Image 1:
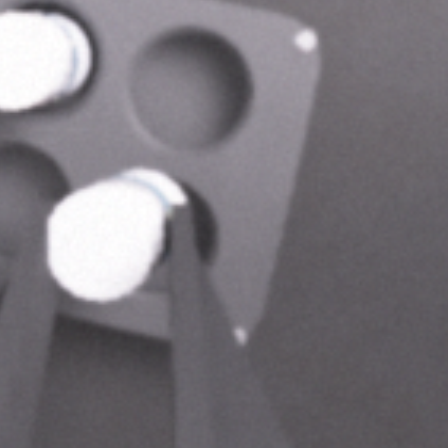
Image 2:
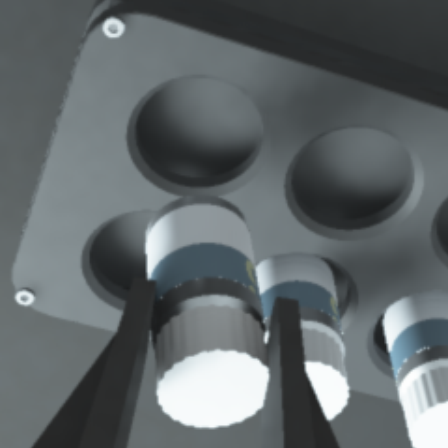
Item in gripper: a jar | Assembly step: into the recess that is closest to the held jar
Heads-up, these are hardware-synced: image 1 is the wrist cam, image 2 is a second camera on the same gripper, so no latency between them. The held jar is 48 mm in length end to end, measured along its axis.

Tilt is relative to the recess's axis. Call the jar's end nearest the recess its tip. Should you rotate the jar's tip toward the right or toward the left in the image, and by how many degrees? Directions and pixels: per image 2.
Toward the right, 5°
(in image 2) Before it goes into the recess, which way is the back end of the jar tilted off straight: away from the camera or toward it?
The back end is tilted 4° away from the camera.
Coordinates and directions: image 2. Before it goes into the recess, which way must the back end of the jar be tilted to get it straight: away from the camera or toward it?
The back end must be tilted 4° toward the camera.
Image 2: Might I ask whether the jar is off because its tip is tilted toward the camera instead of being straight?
Yes
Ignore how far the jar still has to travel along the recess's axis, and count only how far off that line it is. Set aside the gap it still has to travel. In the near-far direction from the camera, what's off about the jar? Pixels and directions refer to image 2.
It's too far from the camera.
